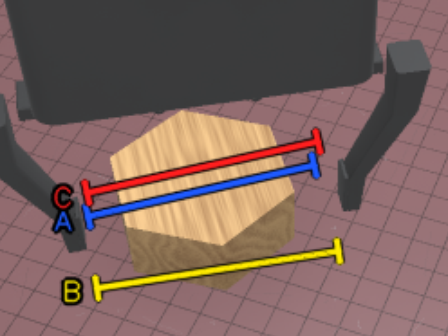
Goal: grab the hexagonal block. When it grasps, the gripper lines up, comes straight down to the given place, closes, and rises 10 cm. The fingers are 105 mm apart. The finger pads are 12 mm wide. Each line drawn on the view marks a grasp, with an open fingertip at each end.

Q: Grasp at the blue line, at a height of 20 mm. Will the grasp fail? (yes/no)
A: no
